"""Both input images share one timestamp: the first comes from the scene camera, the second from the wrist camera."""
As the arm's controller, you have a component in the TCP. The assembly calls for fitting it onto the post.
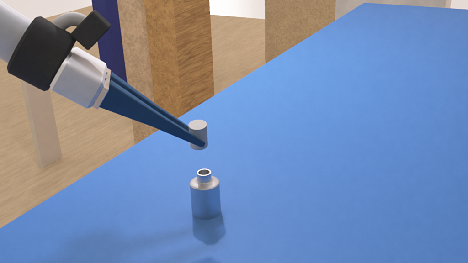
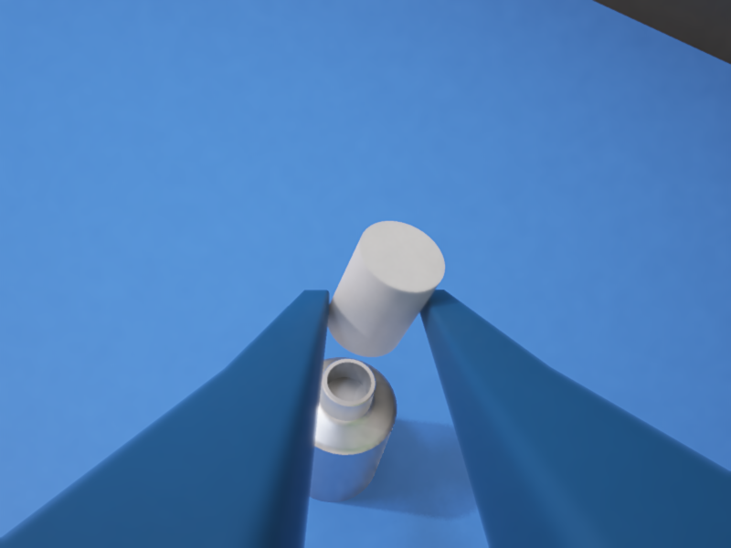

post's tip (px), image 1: [203, 172]
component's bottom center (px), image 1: [199, 145]
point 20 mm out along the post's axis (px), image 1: [202, 156]
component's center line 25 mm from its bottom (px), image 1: [197, 126]
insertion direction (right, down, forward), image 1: [0.03, 0.91, 0.41]
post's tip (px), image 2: [349, 381]
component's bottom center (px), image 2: [364, 323]
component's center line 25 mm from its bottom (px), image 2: [398, 262]
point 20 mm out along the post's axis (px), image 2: [358, 344]
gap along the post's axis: 35 mm
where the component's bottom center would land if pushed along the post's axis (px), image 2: [347, 391]
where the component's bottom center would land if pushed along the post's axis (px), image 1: [200, 172]
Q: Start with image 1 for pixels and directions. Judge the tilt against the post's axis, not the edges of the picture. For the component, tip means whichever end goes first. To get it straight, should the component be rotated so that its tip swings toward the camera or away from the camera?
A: Toward the camera
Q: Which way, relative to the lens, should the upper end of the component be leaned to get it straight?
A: Away from the lens
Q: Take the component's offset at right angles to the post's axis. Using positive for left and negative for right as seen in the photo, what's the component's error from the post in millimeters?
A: +3 mm
